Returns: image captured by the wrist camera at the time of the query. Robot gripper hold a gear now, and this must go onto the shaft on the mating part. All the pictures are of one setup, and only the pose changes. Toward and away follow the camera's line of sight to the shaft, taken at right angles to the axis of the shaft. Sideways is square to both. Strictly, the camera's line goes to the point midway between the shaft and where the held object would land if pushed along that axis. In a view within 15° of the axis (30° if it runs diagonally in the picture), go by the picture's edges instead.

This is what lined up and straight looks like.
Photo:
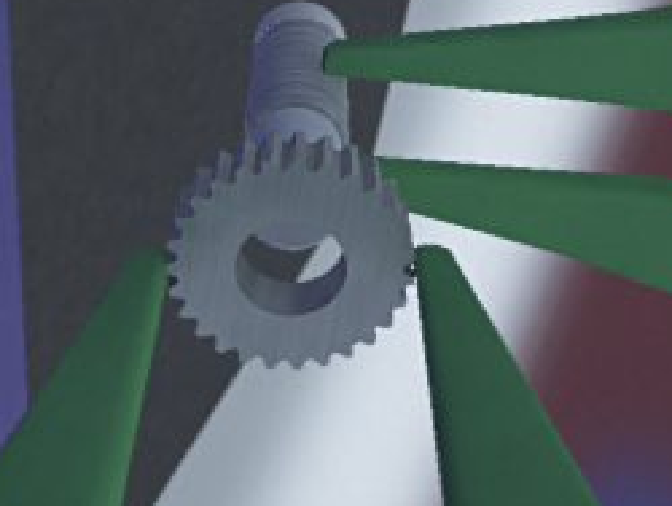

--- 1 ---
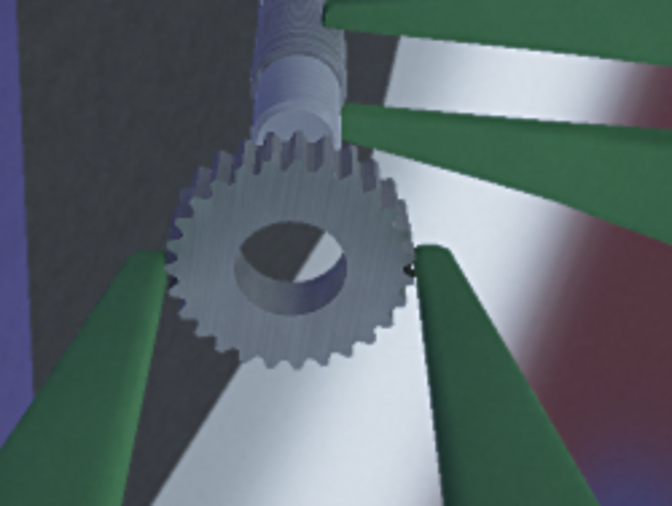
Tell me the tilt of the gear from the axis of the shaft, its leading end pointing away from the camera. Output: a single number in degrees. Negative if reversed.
0

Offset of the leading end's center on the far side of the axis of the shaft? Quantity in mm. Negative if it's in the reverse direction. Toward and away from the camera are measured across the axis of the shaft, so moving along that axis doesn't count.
0.0
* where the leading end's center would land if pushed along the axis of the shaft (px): x=295, y=144

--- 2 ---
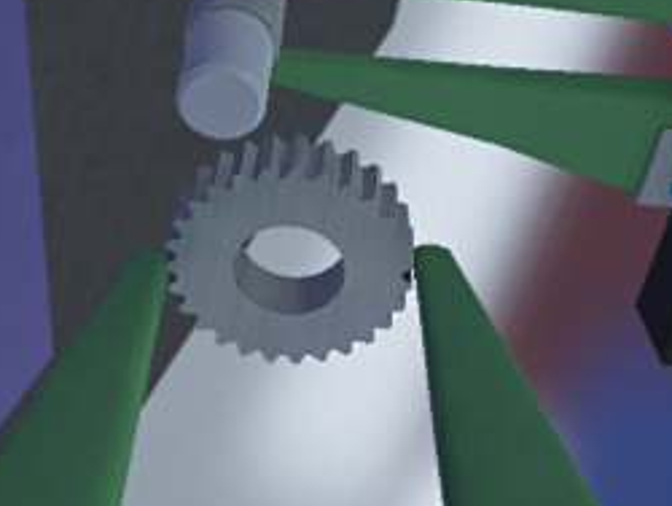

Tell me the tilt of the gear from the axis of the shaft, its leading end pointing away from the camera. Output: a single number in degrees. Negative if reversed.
1
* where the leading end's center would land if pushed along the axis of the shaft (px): x=302, y=108

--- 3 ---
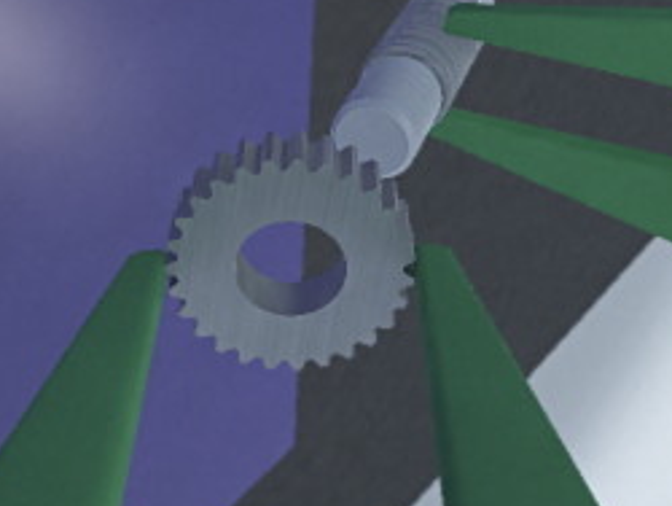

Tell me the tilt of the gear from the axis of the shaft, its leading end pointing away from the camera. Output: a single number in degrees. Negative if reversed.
9

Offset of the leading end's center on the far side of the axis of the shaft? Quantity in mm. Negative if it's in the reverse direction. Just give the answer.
-0.2
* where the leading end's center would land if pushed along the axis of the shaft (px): x=359, y=133
